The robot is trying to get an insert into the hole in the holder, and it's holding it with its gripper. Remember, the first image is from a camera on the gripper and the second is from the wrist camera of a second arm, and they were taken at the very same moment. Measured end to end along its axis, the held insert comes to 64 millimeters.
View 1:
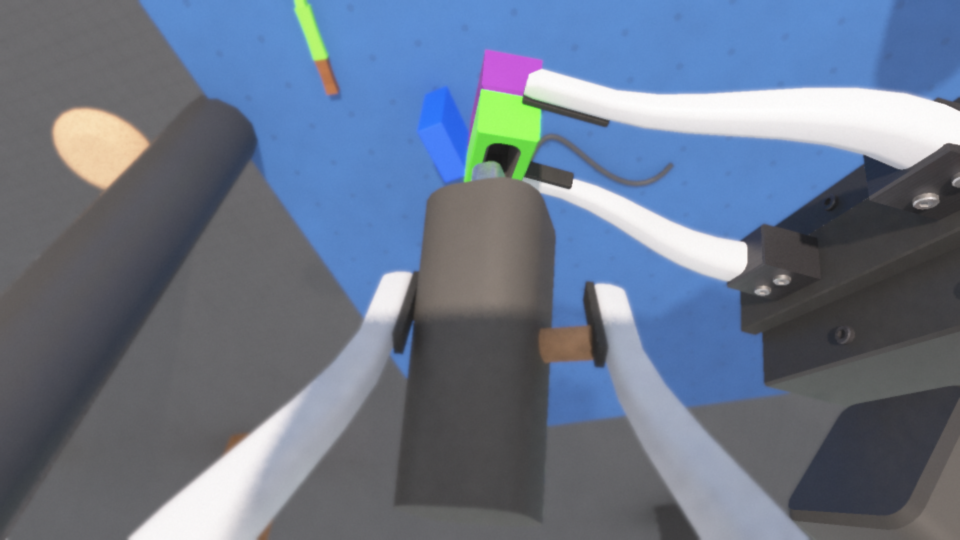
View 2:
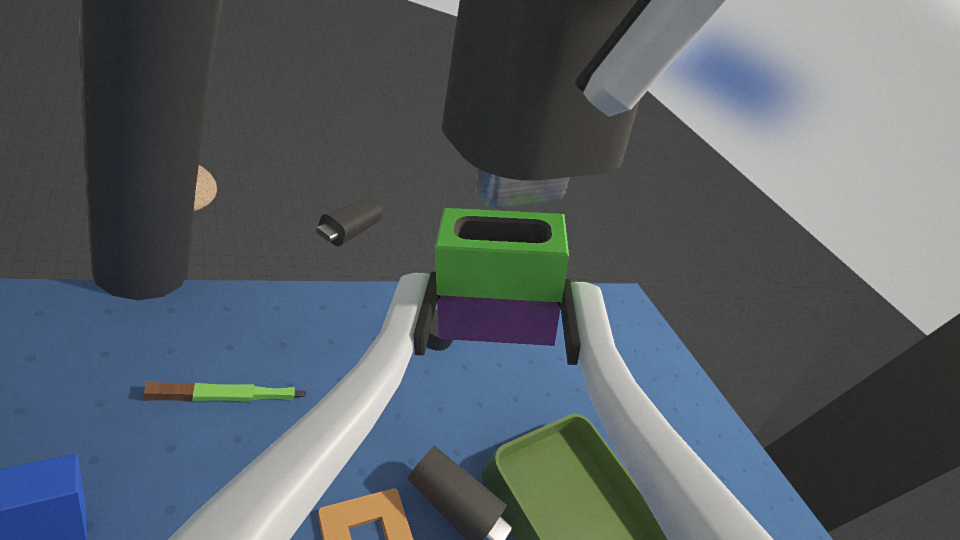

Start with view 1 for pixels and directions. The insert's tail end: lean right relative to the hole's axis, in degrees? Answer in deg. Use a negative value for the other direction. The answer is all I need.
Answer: 0
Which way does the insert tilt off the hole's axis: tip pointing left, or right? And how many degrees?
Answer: 0°
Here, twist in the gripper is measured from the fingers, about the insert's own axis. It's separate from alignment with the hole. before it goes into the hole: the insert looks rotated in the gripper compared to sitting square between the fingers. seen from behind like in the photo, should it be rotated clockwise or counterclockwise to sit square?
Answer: clockwise
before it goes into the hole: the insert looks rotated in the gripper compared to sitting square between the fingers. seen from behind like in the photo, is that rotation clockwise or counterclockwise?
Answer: counterclockwise
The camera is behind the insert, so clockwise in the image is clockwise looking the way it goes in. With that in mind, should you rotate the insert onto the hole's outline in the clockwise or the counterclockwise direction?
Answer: Rotate it in the clockwise direction.
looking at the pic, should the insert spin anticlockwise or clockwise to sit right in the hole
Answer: clockwise
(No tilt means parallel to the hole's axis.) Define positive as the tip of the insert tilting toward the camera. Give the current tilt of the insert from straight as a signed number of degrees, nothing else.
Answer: -7
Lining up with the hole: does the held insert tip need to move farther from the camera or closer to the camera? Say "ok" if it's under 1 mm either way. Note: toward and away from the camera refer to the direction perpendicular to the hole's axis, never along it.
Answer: Farther
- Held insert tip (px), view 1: [495, 186]
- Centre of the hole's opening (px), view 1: [498, 168]
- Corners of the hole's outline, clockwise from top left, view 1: [490, 143], [519, 148], [504, 189], [478, 185]
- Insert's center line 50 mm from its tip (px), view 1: [477, 421]
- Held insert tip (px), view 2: [520, 195]
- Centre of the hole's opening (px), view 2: [502, 229]
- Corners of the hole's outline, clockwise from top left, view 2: [459, 217], [547, 221], [548, 241], [456, 236]
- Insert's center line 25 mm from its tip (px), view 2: [552, 41]
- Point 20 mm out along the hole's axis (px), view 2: [508, 121]
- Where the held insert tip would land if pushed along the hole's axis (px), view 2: [517, 227]
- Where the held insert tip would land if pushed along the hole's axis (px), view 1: [497, 160]
